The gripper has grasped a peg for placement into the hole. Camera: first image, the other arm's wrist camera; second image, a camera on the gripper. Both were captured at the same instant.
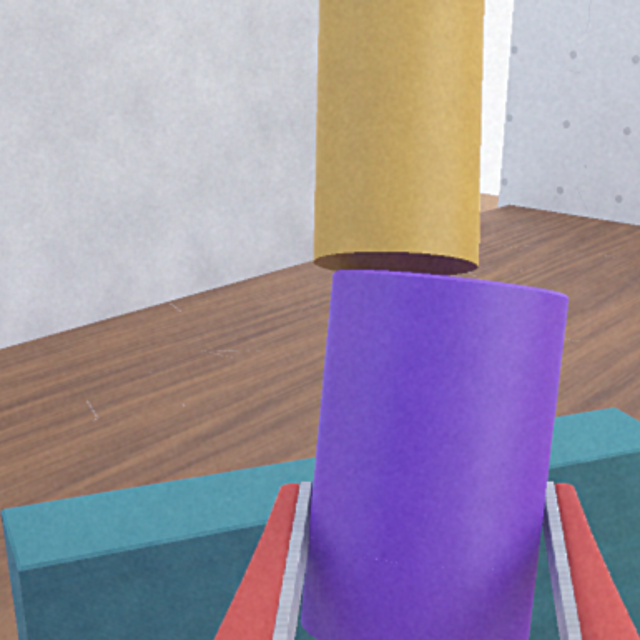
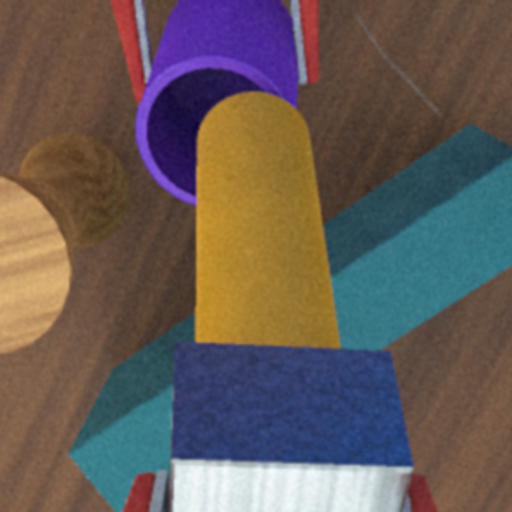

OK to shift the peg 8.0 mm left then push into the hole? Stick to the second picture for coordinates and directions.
No. Tilt the peg's tail end 6° left and 3° towards the camera, pivoting on its tip. Then make that move, and slide it straight in.
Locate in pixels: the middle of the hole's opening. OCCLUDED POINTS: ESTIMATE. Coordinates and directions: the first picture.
[450, 284]
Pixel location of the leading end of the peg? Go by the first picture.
[396, 265]
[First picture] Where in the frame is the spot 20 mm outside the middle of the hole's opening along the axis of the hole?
[466, 135]
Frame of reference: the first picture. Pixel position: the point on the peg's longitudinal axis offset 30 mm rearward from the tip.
[401, 46]
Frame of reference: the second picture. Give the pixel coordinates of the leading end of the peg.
[253, 145]
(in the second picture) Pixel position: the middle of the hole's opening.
[215, 136]
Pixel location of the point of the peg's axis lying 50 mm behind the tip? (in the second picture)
[264, 292]
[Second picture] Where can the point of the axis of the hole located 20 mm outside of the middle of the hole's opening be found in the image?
[206, 182]
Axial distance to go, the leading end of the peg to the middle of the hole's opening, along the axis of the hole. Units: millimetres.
1.9 mm
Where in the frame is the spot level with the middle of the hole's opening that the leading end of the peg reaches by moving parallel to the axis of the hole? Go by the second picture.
[254, 141]
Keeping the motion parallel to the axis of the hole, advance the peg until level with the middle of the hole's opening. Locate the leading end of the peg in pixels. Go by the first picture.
[394, 279]
